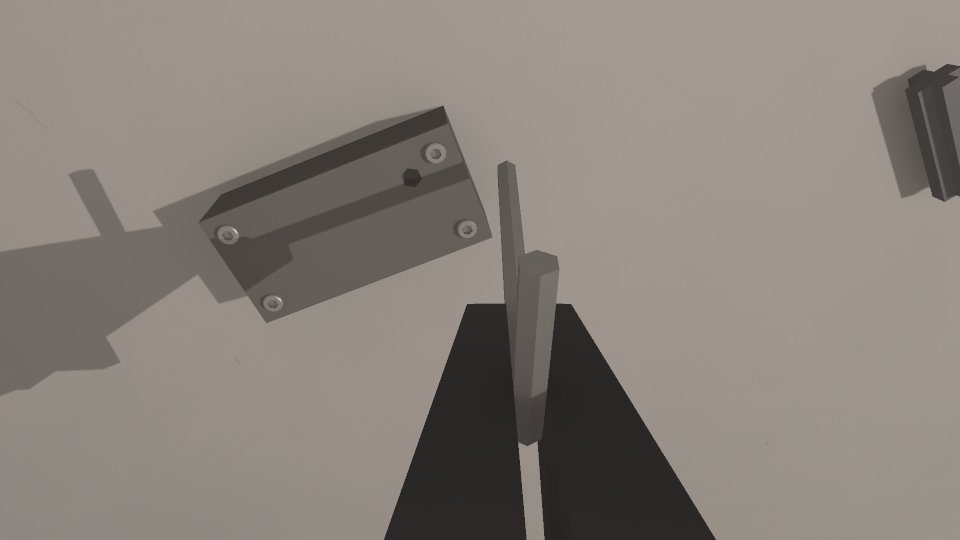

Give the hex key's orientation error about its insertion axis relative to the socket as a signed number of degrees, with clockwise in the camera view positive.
19.6°

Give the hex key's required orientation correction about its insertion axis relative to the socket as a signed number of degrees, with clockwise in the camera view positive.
-19.6°

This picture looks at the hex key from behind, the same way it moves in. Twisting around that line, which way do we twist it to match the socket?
Counterclockwise.

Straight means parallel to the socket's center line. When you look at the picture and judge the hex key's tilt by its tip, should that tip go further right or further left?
The tip should go further left.

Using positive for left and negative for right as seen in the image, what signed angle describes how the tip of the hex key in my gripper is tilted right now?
-7.7°

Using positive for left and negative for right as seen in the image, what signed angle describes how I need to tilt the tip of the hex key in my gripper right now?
7.7°

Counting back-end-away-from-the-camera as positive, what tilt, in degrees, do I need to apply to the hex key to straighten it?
-6.9 degrees

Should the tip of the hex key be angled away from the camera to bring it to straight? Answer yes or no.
yes

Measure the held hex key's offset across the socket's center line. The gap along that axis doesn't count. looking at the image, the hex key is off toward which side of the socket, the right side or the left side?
the right side

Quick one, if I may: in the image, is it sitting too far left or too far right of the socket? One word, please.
right
